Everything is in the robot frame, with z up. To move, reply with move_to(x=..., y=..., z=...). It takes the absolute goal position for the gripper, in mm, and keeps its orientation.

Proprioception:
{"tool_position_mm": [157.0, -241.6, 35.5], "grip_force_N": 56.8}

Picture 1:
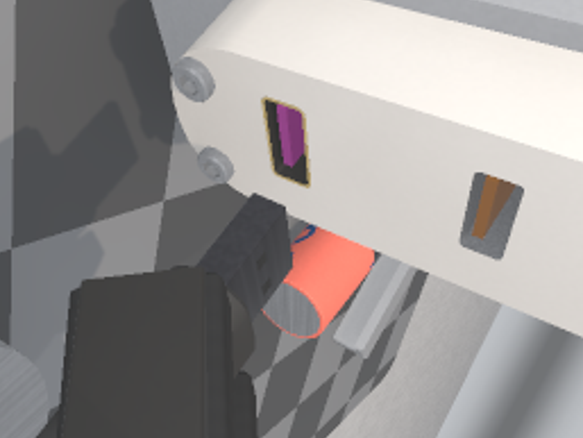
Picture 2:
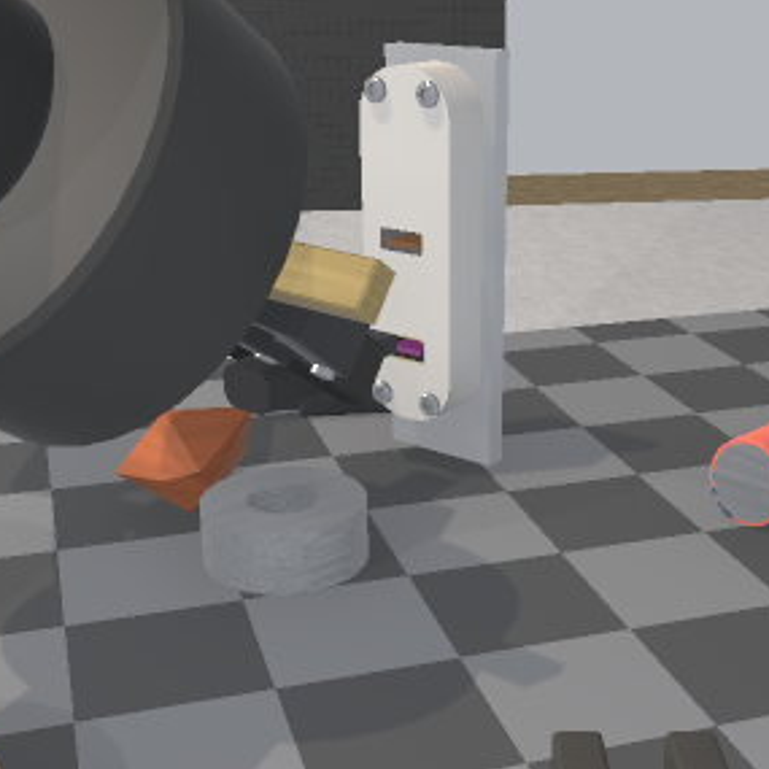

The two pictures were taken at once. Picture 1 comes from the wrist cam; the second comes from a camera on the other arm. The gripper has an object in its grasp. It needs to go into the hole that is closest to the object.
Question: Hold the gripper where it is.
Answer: move_to(x=157.0, y=-241.6, z=35.5)
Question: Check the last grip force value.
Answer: 56.8 N
